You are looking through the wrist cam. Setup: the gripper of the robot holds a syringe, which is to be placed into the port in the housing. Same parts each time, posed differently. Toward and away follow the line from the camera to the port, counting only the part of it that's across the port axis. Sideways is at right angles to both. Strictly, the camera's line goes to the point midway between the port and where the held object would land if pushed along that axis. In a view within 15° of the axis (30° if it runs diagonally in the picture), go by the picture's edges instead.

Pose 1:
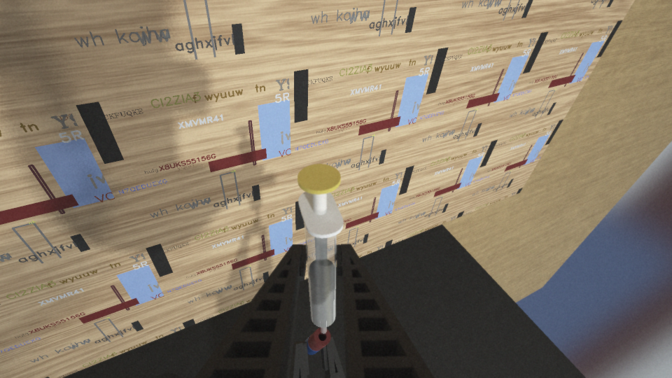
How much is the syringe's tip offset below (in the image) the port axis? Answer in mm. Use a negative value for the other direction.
-2
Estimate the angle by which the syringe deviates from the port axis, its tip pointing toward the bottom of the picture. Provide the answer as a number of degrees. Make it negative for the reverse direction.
14
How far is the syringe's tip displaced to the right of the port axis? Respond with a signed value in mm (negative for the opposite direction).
0
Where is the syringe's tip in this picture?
x=323, y=331

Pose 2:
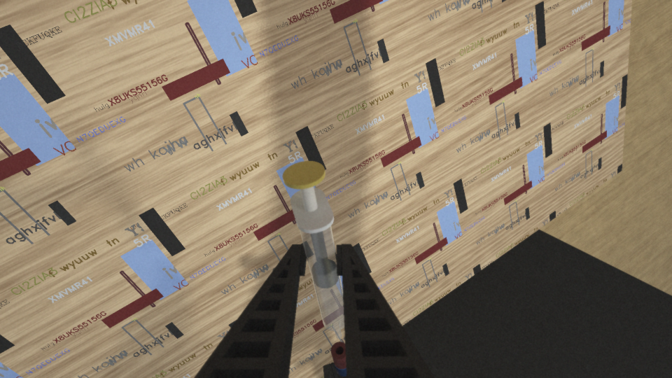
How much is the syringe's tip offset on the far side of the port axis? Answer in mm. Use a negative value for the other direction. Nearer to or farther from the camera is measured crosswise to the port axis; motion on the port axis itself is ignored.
3
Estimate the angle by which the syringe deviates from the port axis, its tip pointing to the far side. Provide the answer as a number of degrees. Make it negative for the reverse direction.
-5
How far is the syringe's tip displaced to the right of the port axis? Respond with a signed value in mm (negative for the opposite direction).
1
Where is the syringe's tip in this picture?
x=338, y=336

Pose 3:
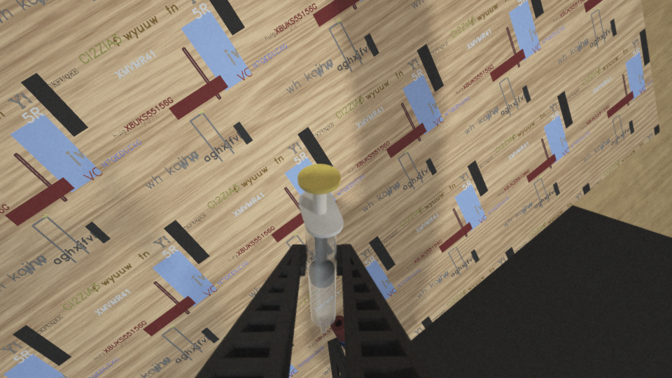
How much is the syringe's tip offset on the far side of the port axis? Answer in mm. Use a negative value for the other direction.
-3
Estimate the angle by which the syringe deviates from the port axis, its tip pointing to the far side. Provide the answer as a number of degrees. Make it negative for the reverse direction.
8
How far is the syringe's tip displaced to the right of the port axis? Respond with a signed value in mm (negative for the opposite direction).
-8
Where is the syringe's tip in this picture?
x=323, y=331

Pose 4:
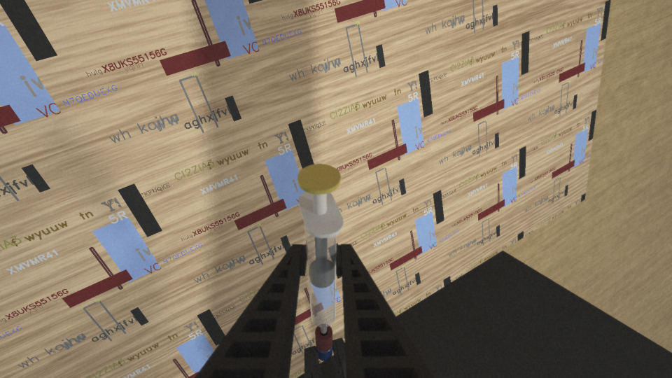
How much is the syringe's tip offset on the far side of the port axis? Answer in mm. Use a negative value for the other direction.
0
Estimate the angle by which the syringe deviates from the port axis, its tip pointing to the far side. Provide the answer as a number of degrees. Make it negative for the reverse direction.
0
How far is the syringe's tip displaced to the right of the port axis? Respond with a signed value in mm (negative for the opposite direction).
0
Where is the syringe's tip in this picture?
x=323, y=331

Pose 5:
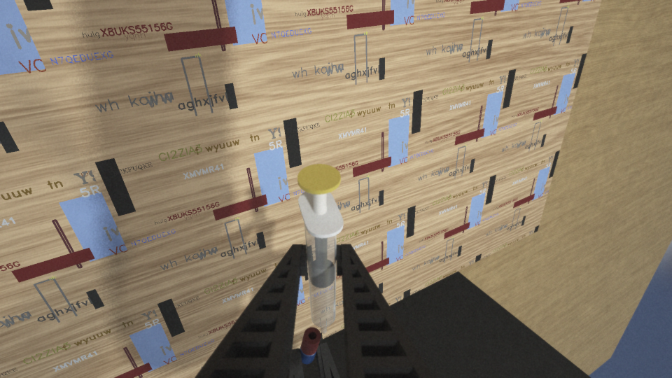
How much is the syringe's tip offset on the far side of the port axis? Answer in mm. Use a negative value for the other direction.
2
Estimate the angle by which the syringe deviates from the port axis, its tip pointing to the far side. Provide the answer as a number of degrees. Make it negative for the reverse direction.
3
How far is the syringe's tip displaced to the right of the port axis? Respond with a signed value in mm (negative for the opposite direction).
5
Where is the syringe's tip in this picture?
x=323, y=331

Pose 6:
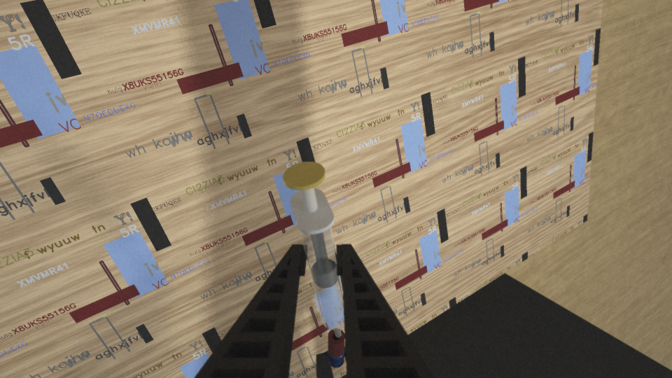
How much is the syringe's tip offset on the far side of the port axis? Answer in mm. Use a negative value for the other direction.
-2
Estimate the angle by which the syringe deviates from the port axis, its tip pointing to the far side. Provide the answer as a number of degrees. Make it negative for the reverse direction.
2
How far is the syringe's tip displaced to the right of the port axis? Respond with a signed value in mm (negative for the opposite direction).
1
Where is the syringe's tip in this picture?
x=338, y=335

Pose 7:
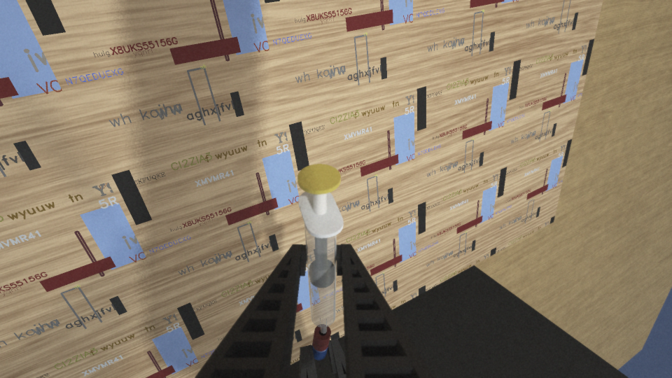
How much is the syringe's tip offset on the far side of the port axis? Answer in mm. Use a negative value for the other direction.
-3
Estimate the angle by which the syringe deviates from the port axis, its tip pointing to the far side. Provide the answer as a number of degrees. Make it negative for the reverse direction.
1
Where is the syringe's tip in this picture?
x=323, y=331
